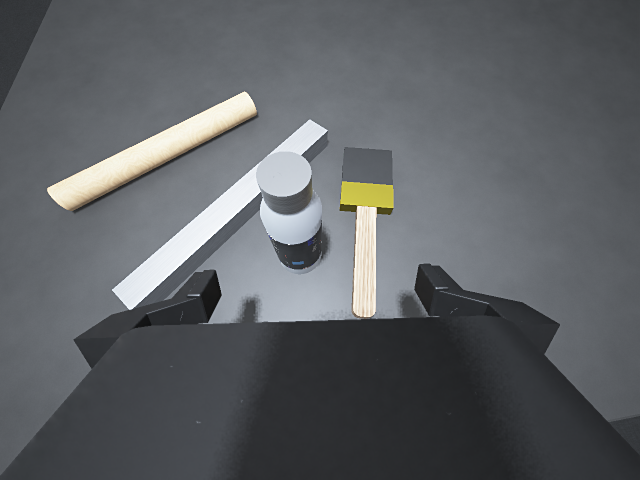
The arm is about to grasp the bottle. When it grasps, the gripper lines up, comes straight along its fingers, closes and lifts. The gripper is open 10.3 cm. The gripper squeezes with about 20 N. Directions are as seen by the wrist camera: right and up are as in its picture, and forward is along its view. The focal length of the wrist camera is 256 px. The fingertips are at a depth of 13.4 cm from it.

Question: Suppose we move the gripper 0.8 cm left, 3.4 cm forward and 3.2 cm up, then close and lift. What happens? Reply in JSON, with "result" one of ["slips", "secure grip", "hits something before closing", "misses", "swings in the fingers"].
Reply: {"result": "secure grip"}

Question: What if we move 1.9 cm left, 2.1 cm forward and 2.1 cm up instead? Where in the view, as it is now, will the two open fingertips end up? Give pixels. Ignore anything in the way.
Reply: [201, 242] and [372, 237]

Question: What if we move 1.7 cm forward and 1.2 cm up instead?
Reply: [230, 257] and [405, 252]

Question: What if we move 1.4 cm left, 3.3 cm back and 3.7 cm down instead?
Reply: [151, 390] and [412, 381]

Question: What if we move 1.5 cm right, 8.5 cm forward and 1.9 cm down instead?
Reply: [276, 287] and [396, 284]
